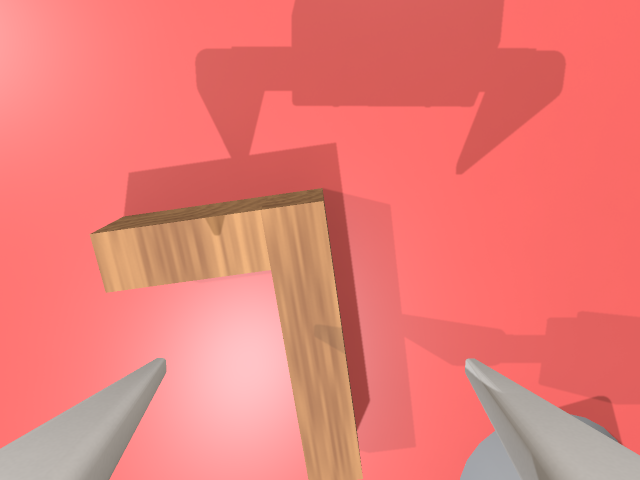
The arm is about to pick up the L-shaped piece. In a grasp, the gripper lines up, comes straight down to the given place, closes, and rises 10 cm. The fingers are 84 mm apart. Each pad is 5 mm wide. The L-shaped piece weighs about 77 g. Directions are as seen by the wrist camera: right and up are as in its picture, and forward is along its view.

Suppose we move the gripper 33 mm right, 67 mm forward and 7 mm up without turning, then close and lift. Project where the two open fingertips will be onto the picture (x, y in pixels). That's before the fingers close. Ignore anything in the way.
(296, 306) and (494, 306)

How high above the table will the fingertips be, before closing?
11 mm

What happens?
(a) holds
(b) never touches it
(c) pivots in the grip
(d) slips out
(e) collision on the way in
e

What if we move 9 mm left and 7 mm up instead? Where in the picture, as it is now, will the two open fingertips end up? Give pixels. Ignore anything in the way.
(132, 339) and (432, 339)

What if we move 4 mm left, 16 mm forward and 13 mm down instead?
(169, 391) and (436, 391)

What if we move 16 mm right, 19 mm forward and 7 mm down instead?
(236, 371) and (498, 372)
